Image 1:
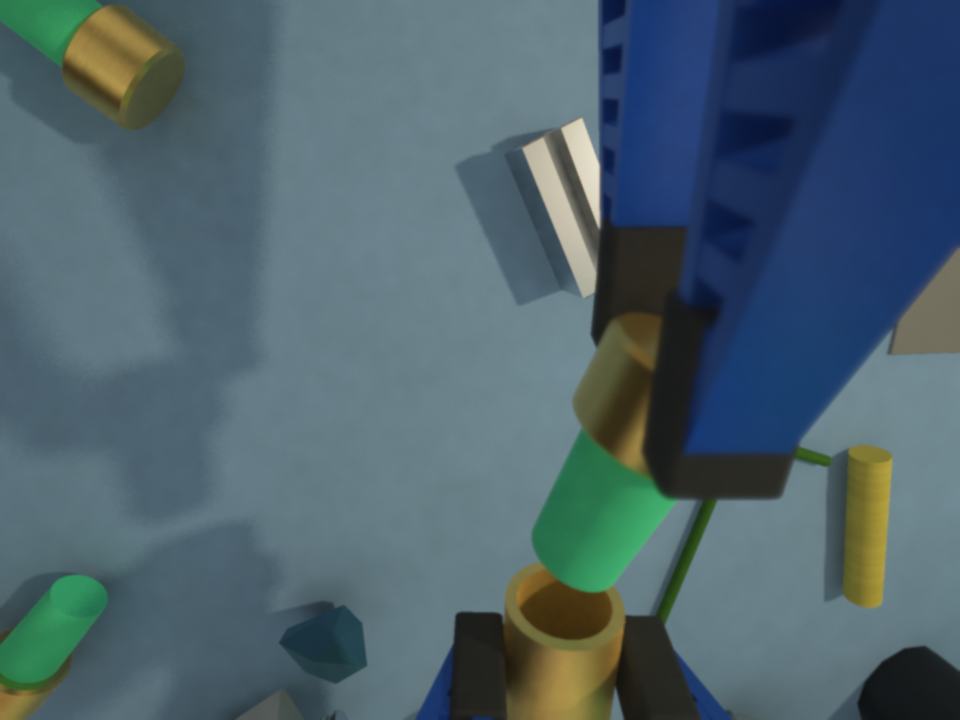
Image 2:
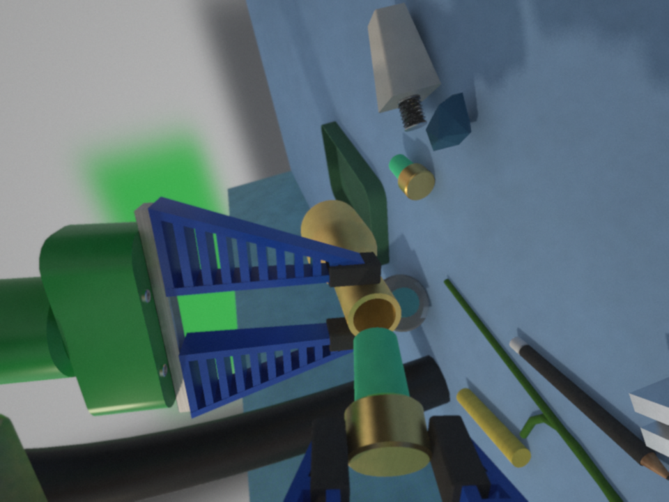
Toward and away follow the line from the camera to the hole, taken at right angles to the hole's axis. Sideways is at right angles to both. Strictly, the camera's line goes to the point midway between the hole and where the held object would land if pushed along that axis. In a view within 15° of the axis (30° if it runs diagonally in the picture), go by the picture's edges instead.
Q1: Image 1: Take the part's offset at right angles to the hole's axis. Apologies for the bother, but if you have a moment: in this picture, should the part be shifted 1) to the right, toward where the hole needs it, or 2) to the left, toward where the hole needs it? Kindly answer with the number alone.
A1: 2
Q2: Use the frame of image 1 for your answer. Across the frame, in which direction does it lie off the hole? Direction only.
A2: right
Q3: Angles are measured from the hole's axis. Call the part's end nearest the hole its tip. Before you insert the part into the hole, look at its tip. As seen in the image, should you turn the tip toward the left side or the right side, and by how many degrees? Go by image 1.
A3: The right side, 19 degrees
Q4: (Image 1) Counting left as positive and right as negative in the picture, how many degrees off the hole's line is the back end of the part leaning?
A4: -19°
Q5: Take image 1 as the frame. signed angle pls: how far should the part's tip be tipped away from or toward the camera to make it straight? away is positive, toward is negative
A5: -5°
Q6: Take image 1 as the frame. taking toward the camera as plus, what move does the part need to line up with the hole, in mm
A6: -4 mm
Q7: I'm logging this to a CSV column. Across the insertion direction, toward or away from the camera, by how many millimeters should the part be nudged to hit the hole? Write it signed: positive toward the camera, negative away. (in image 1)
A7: -4
